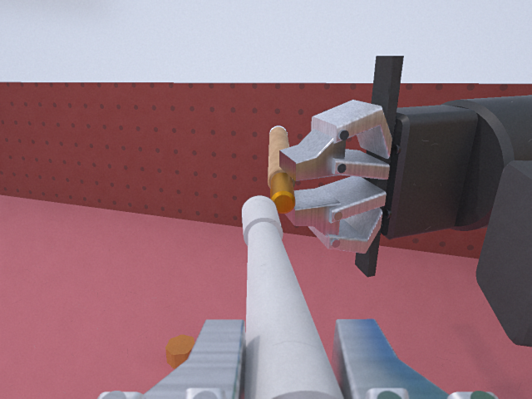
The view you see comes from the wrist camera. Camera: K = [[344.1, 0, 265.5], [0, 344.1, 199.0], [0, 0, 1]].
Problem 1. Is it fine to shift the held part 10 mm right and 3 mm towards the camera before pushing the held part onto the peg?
Not yet. Swing the held part's rear end 7 degrees left, pivoting on its leading end. Then make that move, and guide it straight on.
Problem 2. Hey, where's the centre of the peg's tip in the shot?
(283, 203)
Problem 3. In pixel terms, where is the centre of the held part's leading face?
(259, 211)
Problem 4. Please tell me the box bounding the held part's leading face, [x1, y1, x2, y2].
[241, 195, 276, 226]
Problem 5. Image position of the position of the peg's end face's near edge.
(283, 194)
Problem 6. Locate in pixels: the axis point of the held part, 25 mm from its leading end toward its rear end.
(264, 241)
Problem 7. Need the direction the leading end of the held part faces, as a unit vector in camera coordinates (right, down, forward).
[-0.10, -0.41, 0.91]
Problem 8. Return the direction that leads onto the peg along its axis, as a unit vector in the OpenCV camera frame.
[0.02, -0.39, 0.92]
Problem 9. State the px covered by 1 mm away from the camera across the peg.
2.1
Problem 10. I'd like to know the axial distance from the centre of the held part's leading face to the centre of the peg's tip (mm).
1
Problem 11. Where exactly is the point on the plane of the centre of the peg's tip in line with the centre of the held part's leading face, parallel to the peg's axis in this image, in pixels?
(259, 210)
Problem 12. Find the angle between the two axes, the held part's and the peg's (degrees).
7
